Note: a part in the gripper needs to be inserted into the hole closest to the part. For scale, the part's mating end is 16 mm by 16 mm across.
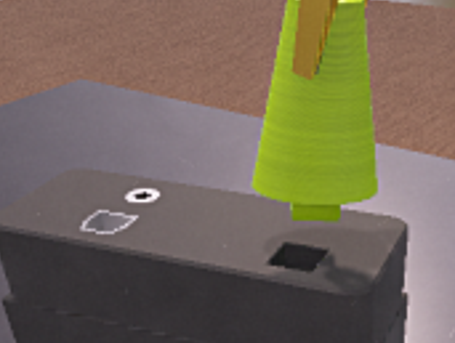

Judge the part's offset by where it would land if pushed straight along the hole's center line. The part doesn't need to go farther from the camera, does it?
No, it doesn't.
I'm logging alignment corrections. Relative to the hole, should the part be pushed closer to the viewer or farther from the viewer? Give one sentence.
It should be pushed closer to the viewer.
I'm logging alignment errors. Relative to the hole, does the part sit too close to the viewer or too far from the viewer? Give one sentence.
It sits too far from the viewer.
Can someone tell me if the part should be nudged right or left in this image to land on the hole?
It should be nudged left.
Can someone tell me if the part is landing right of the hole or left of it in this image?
It's landing right of it.
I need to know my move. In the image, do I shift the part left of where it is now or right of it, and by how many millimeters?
Left of it, 5.7 mm
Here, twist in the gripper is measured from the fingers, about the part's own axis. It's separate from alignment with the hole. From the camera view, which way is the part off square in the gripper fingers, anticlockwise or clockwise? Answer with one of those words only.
anticlockwise
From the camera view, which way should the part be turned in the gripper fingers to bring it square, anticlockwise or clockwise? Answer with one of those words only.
clockwise
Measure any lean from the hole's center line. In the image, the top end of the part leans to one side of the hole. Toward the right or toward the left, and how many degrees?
Toward the right, 4°
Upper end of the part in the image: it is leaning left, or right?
right
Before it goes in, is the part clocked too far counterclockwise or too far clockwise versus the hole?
counterclockwise
